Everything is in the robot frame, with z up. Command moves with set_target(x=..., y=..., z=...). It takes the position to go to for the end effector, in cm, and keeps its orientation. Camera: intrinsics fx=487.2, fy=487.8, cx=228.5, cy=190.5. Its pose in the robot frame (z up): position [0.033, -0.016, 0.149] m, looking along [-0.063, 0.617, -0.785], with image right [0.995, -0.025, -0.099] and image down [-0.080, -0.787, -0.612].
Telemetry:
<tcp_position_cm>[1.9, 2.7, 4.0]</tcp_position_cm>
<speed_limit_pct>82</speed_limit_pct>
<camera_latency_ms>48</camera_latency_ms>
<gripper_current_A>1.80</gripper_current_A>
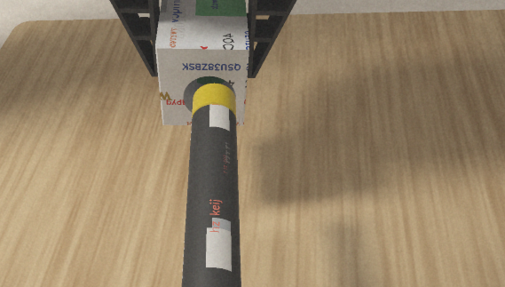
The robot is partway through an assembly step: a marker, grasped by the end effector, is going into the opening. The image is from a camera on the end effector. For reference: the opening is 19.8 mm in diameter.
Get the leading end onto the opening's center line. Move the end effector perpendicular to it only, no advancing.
set_target(x=1.6, y=2.7, z=3.3)
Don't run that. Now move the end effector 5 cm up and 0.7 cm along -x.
set_target(x=1.2, y=2.7, z=9.0)
